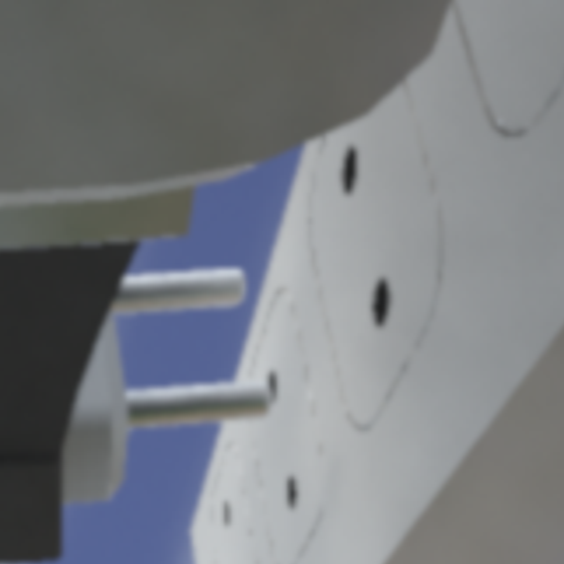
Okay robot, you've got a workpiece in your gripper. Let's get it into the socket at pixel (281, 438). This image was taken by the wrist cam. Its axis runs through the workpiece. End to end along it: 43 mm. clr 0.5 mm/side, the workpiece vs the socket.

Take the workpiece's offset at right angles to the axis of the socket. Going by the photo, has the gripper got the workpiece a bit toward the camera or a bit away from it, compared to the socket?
A bit toward the camera, 24.9 mm.
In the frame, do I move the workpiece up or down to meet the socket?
down
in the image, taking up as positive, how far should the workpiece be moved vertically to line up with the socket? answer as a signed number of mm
-13.3 mm
